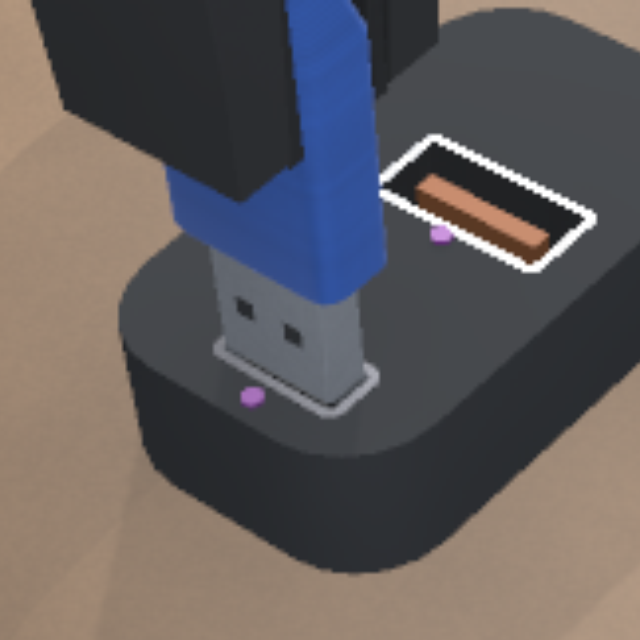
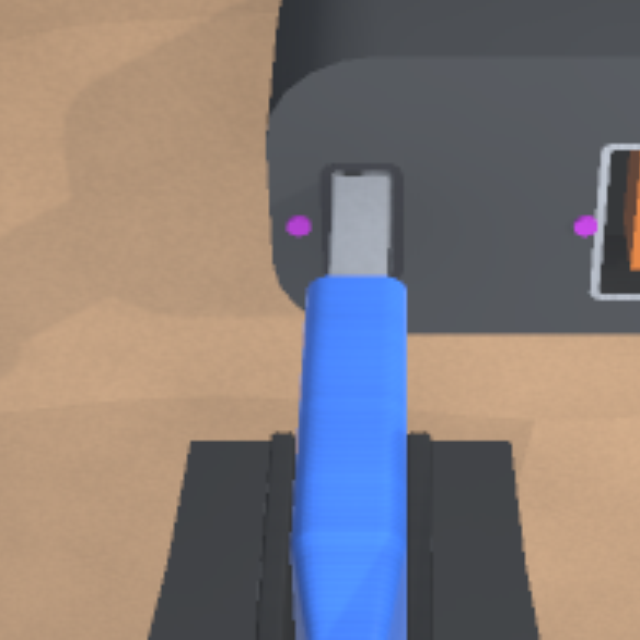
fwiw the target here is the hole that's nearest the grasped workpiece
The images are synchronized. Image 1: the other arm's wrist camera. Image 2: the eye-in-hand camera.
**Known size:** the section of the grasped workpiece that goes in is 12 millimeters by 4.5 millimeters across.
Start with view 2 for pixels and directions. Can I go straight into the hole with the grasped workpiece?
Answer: Yes. It's lined up and straight, so slide it straight in.
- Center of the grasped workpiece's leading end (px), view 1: (294,360)
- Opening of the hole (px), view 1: (295,362)
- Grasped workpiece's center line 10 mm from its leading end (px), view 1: (282,263)
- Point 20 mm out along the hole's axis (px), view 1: (269,158)
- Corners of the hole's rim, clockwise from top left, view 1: (220,348), (261,314), (371,376), (331,411)
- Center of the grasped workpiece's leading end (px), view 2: (361,225)
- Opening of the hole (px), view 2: (362,223)
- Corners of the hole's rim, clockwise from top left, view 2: (330,171), (391,171), (392,274), (334,274)
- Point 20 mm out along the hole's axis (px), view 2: (356,440)
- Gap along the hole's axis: 0.2 mm
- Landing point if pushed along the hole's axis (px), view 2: (361,223)
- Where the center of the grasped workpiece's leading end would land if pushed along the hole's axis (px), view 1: (295,362)
